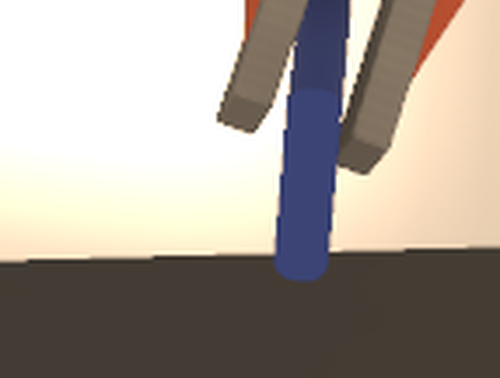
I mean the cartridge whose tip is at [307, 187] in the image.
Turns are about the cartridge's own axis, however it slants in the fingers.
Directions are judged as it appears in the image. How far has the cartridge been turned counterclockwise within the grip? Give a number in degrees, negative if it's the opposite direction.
16.3
